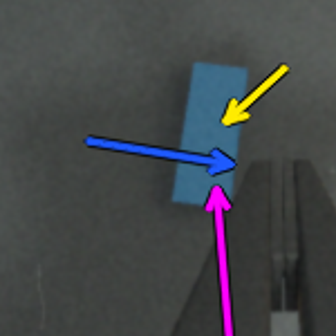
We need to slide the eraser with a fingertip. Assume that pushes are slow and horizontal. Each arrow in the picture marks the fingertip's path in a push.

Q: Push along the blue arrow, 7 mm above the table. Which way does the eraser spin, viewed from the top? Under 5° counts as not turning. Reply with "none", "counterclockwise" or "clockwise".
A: counterclockwise
